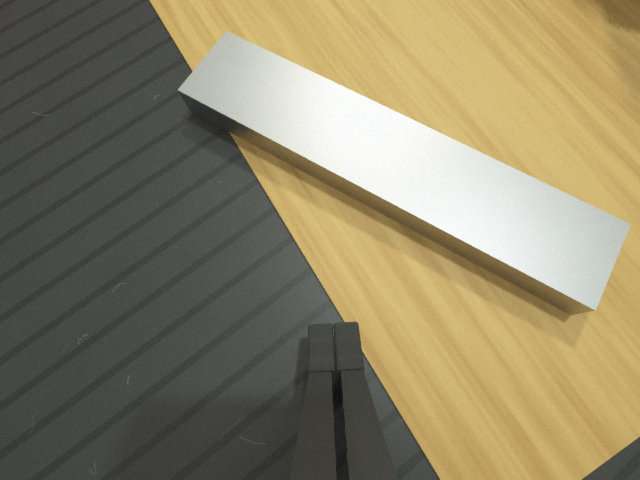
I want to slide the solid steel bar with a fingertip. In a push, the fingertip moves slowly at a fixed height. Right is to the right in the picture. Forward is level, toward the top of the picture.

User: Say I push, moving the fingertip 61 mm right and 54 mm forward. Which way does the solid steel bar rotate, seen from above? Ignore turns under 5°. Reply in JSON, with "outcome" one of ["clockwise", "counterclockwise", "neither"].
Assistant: {"outcome": "counterclockwise"}

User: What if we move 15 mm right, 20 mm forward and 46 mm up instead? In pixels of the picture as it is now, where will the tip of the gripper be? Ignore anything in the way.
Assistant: (396, 247)

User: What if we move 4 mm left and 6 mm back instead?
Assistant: (322, 360)

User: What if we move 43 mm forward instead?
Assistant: (332, 222)
